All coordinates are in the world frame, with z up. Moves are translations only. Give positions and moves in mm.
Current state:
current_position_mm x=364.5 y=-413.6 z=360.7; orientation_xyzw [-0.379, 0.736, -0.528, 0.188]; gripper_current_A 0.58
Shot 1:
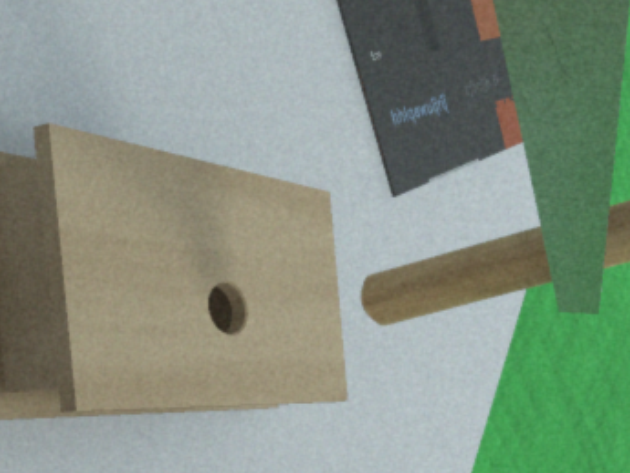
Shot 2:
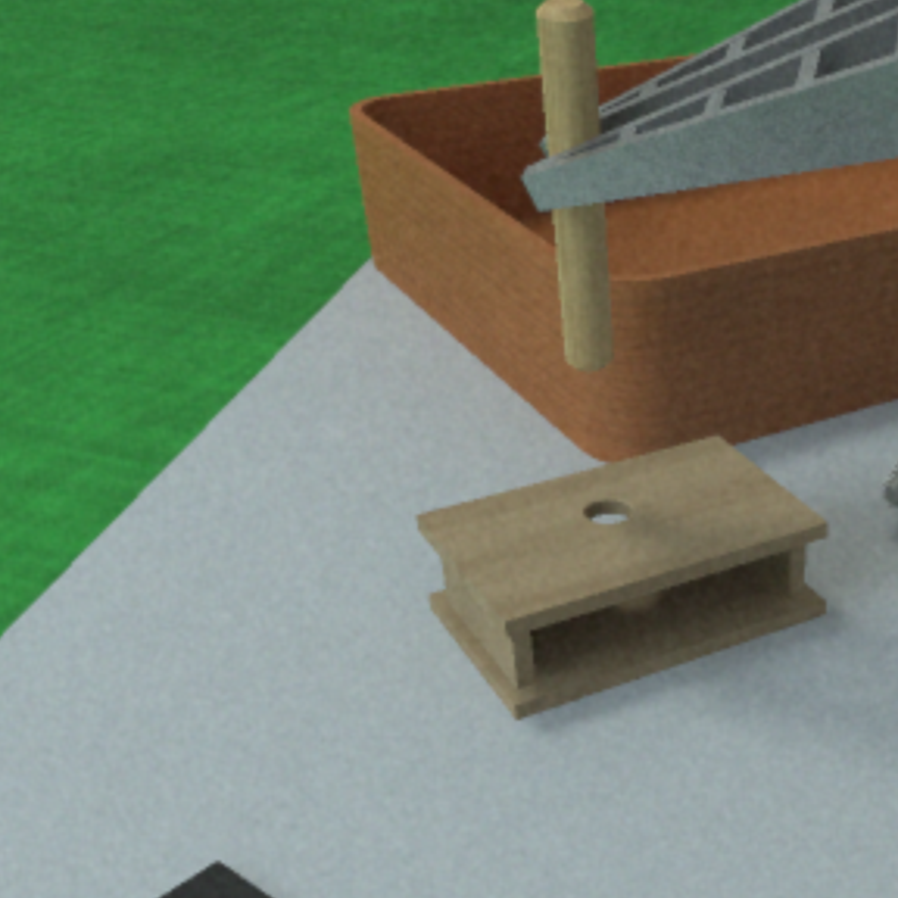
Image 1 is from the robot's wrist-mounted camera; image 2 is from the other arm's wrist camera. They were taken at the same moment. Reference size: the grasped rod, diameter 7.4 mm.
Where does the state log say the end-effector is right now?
x=364.5 y=-413.6 z=360.7
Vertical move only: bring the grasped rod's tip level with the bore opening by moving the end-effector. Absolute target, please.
x=364.5 y=-413.6 z=335.5
